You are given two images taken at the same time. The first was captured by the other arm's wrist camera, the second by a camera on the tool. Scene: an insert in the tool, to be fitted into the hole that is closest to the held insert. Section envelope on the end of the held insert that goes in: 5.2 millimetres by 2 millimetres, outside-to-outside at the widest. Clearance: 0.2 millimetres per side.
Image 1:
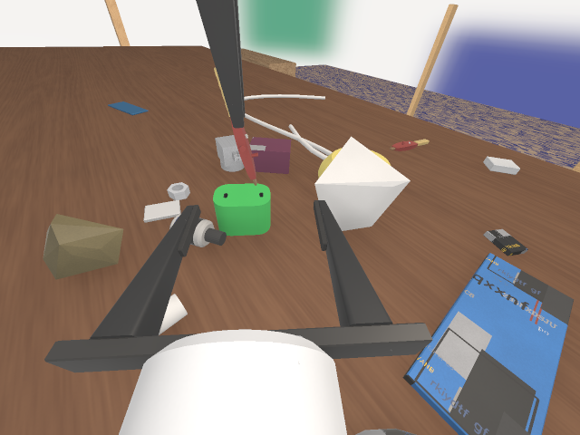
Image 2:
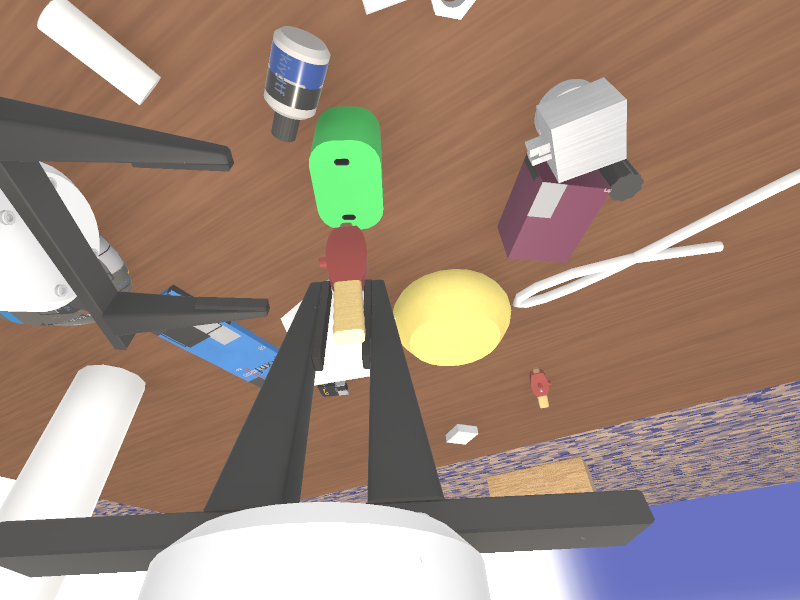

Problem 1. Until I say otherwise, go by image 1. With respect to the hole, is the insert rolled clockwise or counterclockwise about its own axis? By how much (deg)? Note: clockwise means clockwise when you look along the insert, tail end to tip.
1° counterclockwise
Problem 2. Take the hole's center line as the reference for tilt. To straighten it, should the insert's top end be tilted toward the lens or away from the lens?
Toward the lens, 5 degrees.
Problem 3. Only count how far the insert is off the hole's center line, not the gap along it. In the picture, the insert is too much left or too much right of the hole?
Too much left
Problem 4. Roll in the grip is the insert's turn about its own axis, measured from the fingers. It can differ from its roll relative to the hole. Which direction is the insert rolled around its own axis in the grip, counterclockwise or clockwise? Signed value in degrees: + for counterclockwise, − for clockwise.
1
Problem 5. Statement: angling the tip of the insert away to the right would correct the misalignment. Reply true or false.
false
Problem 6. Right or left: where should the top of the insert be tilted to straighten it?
right
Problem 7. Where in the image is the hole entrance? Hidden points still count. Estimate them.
[261, 194]
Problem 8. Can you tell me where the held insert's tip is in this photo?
[255, 184]
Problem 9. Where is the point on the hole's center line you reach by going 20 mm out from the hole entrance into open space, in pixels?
[260, 171]
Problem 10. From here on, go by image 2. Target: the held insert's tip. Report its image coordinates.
[346, 224]
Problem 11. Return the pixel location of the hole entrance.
[349, 217]
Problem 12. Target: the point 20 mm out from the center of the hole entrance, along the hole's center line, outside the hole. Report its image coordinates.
[346, 247]
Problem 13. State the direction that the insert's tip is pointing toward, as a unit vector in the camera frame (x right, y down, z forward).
[-0.12, -0.57, 0.81]
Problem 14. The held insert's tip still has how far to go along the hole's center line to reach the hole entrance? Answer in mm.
10.0 mm
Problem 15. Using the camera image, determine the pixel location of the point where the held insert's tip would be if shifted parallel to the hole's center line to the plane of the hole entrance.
[347, 210]
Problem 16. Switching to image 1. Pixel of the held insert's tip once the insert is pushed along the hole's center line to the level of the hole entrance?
[256, 195]
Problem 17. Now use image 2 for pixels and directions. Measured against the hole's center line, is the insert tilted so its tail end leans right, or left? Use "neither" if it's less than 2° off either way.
Right
